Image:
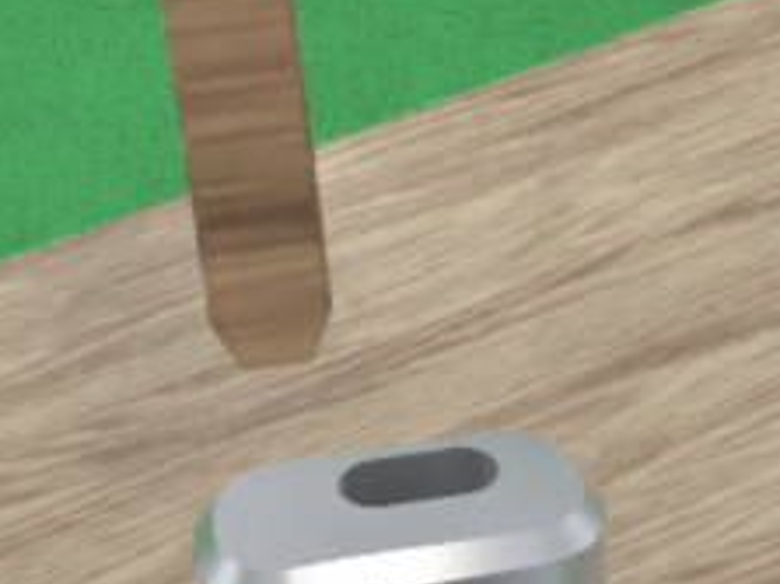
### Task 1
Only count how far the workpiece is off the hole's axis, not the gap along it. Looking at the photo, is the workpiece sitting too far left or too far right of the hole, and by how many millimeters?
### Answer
Too far left, 10.9 mm

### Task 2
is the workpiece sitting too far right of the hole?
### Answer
no

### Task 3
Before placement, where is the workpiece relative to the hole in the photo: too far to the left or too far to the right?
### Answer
It's too far to the left.

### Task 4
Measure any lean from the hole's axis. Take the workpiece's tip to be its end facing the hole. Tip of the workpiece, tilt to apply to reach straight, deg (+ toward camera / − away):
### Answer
-3°

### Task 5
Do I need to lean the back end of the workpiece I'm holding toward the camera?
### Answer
Yes.

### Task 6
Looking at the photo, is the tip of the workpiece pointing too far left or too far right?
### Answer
It's pointing too far right.

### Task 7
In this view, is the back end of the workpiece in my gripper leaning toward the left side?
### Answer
Yes
